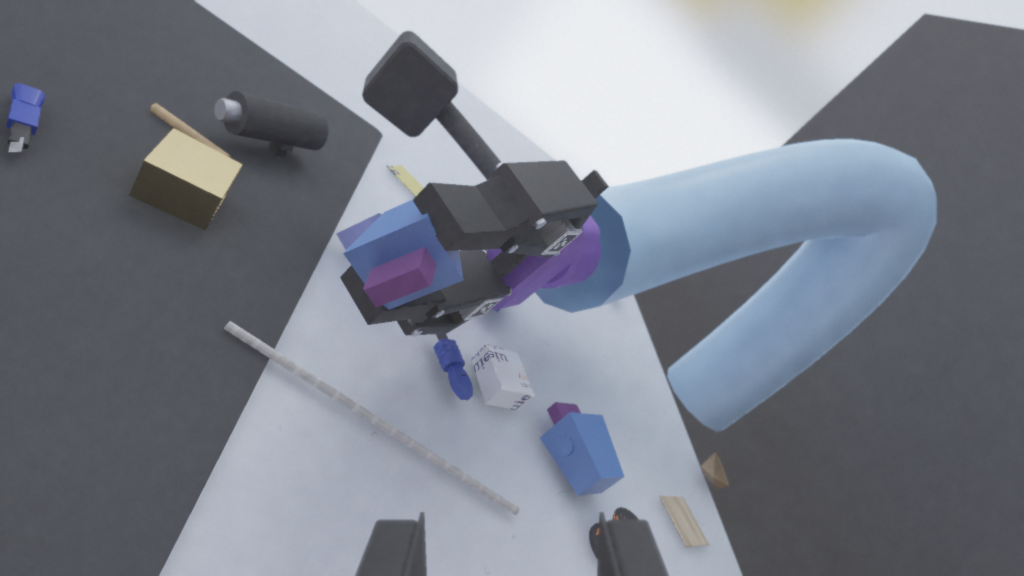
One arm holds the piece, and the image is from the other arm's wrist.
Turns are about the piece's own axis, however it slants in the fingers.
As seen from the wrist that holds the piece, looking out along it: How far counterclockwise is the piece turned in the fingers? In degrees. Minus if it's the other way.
22
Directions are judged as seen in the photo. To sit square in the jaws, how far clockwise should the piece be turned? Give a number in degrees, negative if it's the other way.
-22
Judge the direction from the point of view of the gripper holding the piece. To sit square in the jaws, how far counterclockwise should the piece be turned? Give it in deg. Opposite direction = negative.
-22
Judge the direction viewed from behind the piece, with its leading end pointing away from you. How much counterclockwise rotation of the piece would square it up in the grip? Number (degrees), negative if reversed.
-22
